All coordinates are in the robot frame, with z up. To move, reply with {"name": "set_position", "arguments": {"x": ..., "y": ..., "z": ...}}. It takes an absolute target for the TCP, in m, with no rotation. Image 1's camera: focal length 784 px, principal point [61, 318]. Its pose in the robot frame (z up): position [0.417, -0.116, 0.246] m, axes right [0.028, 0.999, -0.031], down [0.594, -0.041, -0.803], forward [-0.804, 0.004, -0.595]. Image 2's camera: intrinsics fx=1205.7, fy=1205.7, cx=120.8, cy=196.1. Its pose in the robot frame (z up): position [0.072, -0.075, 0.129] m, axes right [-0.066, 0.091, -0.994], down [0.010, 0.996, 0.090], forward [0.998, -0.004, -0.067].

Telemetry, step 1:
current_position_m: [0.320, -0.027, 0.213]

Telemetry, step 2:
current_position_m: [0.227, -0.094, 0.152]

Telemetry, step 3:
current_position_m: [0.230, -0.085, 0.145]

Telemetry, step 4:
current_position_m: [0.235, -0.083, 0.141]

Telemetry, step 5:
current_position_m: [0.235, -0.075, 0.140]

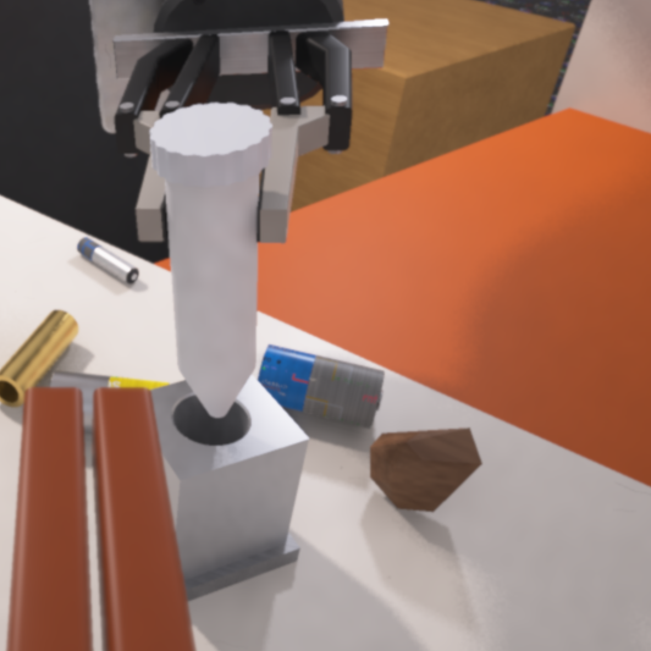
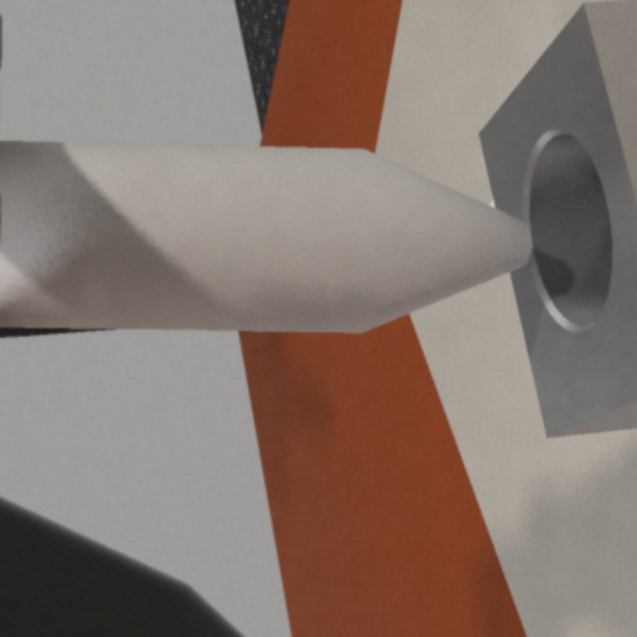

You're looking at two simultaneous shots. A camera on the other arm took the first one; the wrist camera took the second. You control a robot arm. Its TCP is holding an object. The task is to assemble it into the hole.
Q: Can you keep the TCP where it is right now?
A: {"name": "set_position", "arguments": {"x": 0.235, "y": -0.075, "z": 0.140}}
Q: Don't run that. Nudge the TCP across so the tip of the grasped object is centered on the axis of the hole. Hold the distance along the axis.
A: {"name": "set_position", "arguments": {"x": 0.233, "y": -0.076, "z": 0.140}}
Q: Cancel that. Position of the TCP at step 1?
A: [0.320, -0.027, 0.213]
